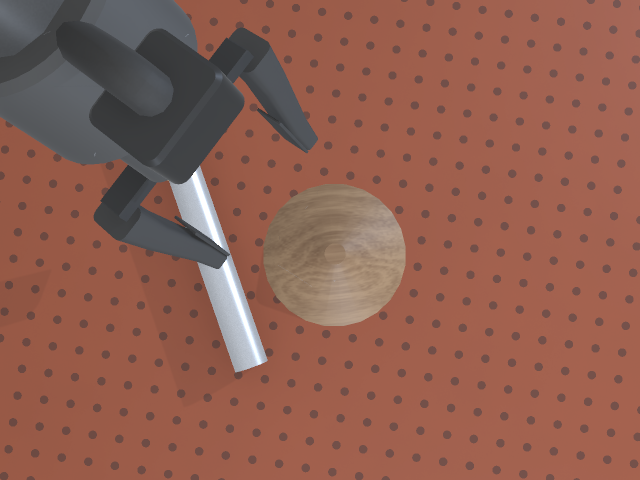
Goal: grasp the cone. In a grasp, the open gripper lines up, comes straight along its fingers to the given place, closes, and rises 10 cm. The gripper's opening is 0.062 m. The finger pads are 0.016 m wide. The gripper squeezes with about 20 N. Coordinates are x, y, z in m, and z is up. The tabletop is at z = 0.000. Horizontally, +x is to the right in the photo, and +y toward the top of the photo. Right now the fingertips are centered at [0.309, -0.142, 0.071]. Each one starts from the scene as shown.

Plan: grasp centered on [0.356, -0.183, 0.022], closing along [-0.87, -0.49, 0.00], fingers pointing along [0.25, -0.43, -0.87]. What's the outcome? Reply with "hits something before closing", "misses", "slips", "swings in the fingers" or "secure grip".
slips

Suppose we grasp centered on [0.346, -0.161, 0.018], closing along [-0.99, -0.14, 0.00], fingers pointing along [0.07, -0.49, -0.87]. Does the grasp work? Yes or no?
No
